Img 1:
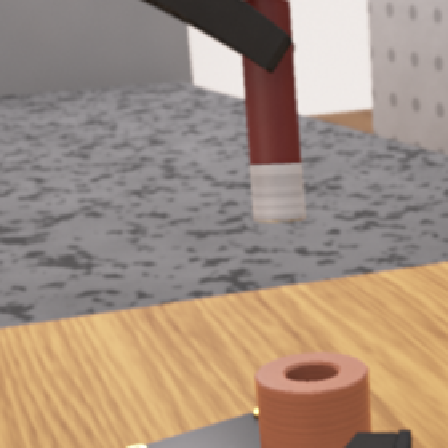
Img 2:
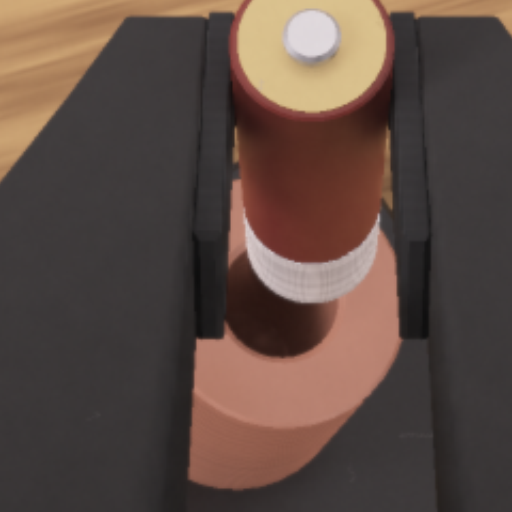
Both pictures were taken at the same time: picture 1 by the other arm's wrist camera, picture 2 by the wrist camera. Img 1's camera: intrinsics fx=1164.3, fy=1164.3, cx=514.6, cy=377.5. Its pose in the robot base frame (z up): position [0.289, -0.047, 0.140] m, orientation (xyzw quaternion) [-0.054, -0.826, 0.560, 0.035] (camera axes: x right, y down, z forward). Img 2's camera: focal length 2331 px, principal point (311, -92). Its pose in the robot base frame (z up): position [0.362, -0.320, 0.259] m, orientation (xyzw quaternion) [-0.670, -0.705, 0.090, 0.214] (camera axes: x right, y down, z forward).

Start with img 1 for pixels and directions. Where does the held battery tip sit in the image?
(279, 220)
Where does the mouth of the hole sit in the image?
(311, 371)
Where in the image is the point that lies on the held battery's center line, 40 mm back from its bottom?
(265, 20)
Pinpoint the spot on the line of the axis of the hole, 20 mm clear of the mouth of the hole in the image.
(305, 282)
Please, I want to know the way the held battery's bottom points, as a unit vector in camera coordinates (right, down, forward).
[0.03, 0.98, 0.20]
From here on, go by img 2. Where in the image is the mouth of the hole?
(280, 297)
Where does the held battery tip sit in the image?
(311, 240)
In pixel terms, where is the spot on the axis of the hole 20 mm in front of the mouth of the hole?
(319, 235)
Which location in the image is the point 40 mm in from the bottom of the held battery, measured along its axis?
(311, 63)
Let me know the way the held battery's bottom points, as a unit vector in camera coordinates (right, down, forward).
[0.00, 0.42, 0.91]
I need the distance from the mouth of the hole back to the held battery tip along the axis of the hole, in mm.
32.6 mm
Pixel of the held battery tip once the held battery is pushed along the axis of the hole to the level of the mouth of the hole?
(248, 341)
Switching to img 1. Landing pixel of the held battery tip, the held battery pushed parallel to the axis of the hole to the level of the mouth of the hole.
(291, 367)
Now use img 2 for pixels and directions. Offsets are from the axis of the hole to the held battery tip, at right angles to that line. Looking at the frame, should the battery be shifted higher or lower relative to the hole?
Higher
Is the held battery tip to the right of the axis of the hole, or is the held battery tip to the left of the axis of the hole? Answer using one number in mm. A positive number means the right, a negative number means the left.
-3.0
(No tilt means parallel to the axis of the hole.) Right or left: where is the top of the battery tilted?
left
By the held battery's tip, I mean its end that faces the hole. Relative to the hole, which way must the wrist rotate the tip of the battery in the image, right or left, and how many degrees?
Left, 10.4 degrees
